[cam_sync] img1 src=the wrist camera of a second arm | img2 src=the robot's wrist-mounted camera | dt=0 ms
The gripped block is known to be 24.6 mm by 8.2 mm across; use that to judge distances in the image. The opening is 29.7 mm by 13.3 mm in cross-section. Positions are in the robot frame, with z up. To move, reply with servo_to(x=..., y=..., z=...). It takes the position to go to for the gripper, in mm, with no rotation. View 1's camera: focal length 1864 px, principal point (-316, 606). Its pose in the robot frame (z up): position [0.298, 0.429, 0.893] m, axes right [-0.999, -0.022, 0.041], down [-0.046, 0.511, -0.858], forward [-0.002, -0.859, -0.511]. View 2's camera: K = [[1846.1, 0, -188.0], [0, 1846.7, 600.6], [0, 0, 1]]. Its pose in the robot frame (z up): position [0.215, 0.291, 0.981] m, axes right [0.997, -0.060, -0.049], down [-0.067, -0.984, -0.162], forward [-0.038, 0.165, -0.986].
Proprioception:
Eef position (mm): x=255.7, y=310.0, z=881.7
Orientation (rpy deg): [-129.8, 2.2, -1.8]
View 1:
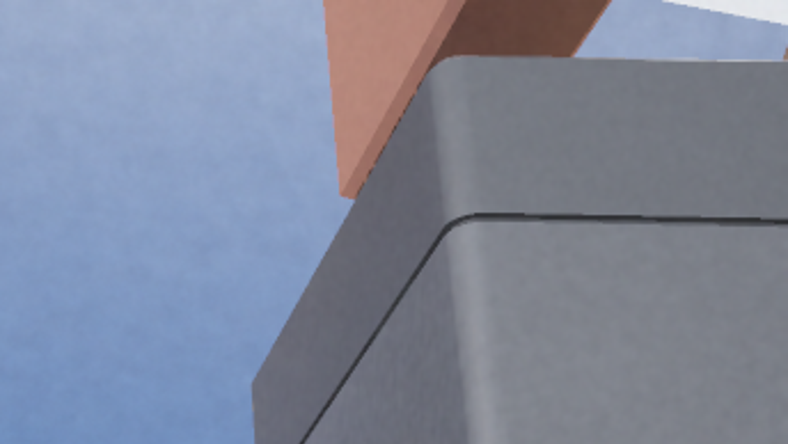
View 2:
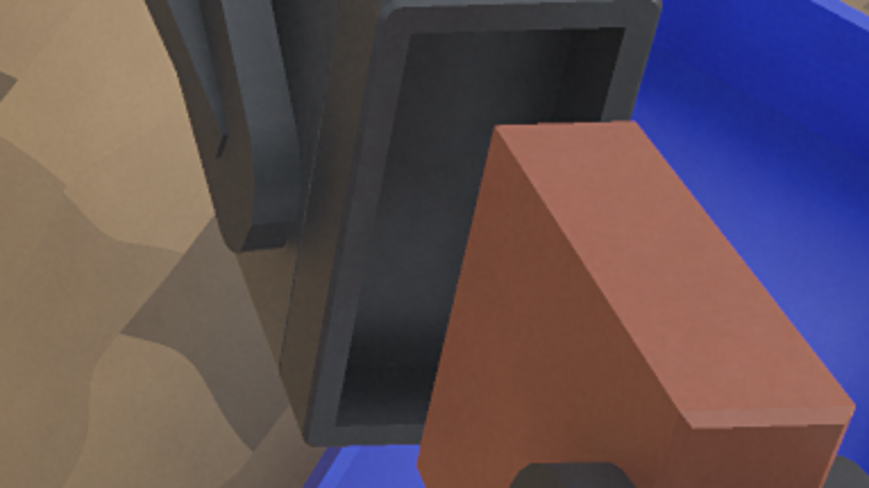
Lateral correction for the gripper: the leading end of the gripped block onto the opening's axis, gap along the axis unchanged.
servo_to(x=255.7, y=309.2, z=880.7)
